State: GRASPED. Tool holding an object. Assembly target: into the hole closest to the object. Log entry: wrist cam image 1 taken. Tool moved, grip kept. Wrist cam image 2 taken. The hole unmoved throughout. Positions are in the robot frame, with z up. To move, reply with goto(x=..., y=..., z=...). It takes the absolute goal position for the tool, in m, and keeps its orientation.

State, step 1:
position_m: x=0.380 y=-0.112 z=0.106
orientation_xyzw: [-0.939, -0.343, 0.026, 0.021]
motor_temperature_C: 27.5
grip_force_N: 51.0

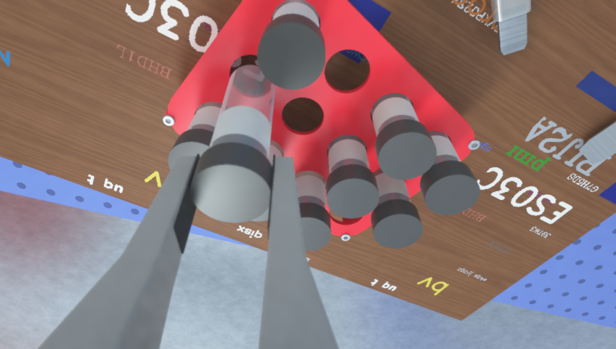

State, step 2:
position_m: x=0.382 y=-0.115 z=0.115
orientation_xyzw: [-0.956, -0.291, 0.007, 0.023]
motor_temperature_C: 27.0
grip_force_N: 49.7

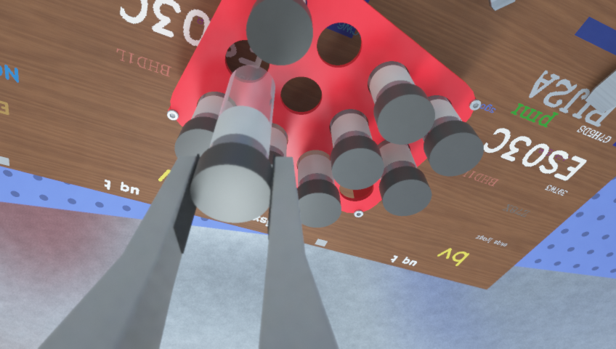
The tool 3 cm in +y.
goto(x=0.382, y=-0.085, z=0.115)
